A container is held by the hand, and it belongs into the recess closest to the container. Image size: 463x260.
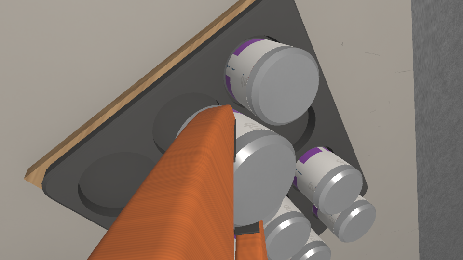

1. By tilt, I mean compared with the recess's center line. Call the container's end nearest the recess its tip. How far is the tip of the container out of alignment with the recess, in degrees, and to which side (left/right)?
11 degrees, left
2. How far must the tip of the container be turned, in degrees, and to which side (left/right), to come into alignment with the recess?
11 degrees, right
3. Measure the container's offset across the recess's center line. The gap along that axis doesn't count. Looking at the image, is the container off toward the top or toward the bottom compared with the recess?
It's off toward the top of the image.
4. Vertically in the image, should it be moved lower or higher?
Lower
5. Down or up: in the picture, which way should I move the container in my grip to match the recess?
down
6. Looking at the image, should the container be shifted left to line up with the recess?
Yes
